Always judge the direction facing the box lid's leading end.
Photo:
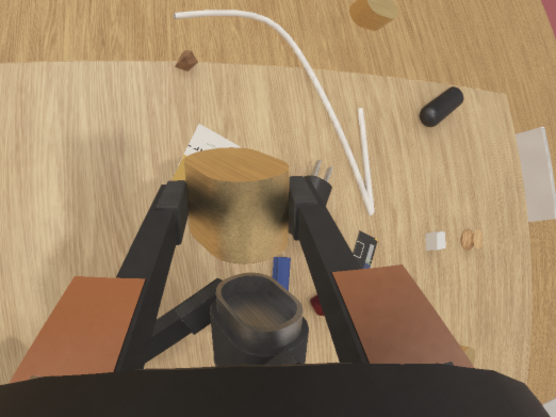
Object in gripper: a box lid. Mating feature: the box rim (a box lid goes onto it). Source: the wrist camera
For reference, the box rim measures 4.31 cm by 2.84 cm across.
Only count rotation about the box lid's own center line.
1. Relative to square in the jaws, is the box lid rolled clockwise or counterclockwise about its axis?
clockwise
